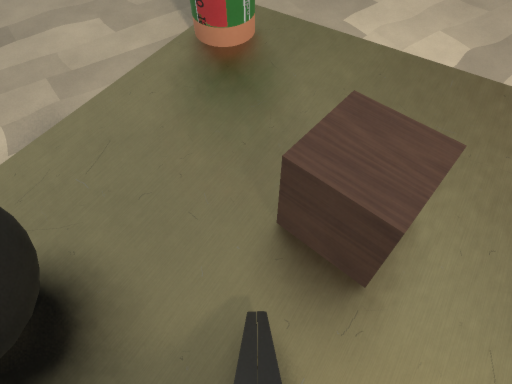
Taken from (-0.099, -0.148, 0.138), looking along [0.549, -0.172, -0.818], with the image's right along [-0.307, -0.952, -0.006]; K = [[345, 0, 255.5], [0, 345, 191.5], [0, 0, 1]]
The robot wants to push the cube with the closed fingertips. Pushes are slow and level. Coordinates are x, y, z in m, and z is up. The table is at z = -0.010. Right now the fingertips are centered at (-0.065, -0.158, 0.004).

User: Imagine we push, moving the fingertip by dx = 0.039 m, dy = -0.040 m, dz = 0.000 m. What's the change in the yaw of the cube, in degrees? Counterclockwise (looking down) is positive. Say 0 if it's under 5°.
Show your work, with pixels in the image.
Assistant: The push goes from (256, 318) to (313, 207).
In the image, it goes mostly up.
The center of mass is at (359, 189). Projected to the push's height, it's at (353, 203).
The push's line passes left of the center of mass.
Pushing up, left of the center of mass, turns it clockwise.
Answer: -14

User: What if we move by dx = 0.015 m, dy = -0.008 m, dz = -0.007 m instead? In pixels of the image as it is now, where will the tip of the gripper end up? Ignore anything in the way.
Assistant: (264, 282)
